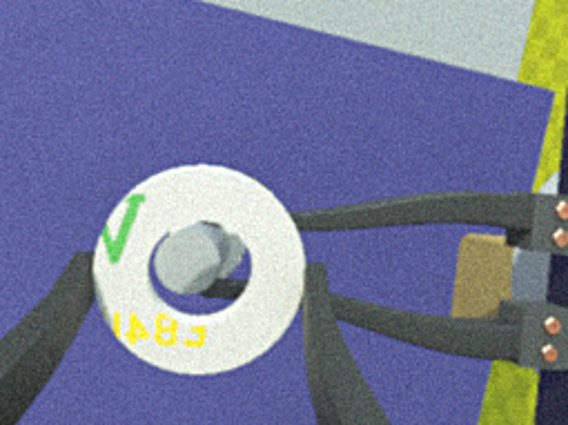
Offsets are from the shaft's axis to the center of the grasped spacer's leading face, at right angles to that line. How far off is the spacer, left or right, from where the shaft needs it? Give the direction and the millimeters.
5 mm right
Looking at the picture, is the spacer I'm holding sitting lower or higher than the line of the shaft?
higher
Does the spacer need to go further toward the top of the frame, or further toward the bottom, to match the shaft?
Further toward the bottom
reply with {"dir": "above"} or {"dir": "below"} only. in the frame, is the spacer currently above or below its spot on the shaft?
{"dir": "above"}
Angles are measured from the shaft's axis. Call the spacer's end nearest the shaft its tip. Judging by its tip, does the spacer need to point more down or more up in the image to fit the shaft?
down
